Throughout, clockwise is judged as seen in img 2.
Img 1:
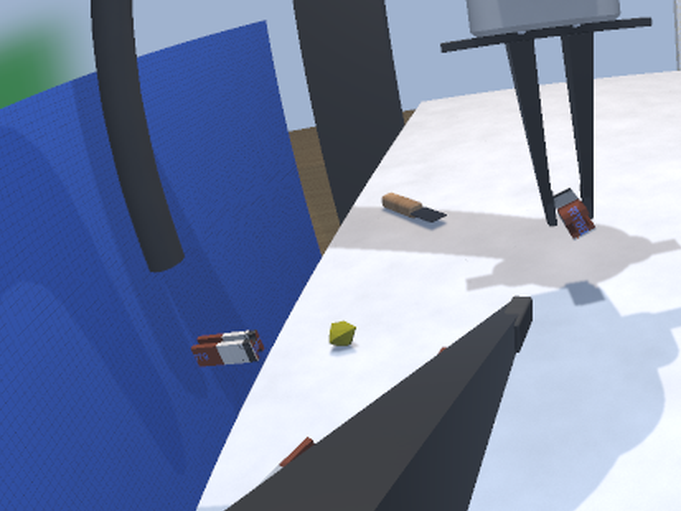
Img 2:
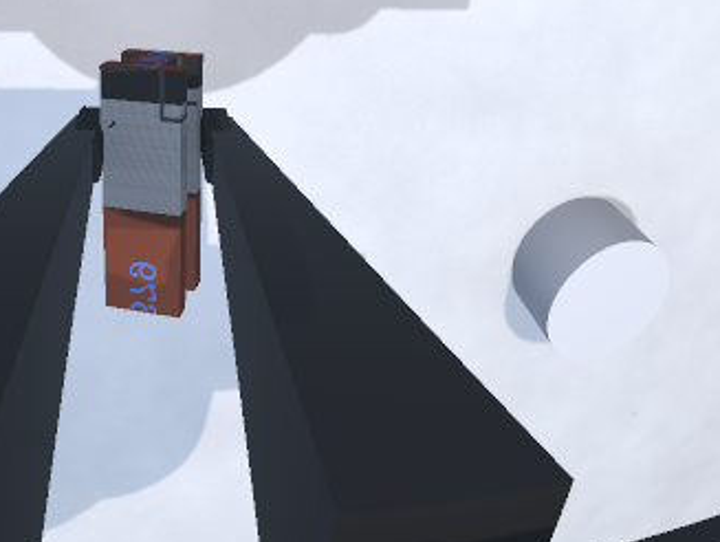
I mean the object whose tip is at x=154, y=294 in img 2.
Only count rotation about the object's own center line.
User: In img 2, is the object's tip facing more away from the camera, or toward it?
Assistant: Away
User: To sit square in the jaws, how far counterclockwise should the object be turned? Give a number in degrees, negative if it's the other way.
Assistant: 18
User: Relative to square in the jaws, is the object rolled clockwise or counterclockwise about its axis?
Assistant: Clockwise
